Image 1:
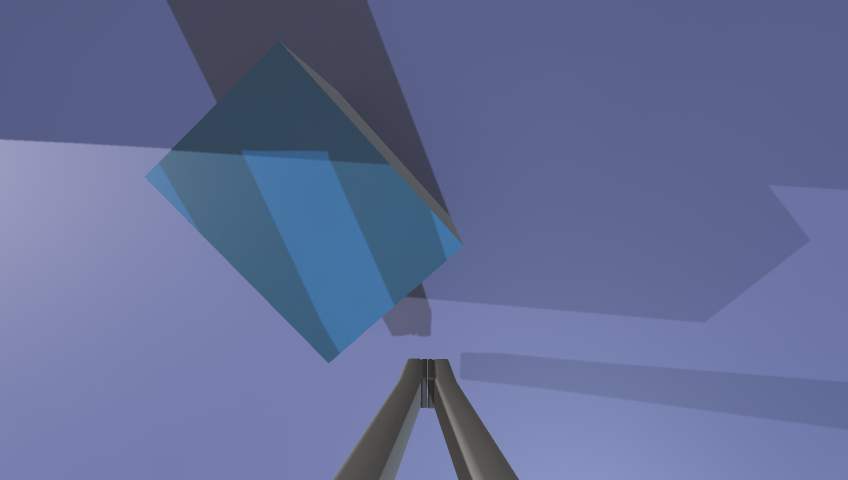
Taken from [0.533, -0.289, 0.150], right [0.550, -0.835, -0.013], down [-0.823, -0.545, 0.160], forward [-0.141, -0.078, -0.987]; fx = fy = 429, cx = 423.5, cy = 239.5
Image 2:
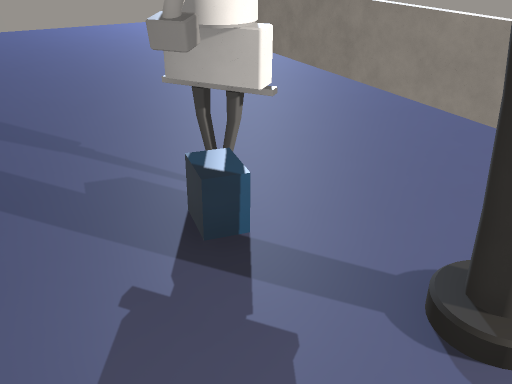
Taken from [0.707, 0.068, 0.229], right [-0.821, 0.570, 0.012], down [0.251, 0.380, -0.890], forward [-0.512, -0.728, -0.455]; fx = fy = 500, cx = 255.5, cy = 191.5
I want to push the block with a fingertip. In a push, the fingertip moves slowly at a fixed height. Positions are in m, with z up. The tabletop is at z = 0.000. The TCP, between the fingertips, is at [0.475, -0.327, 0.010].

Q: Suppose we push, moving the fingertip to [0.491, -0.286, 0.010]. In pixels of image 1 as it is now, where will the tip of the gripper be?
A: [352, 272]

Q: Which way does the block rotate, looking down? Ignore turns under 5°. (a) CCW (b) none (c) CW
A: c
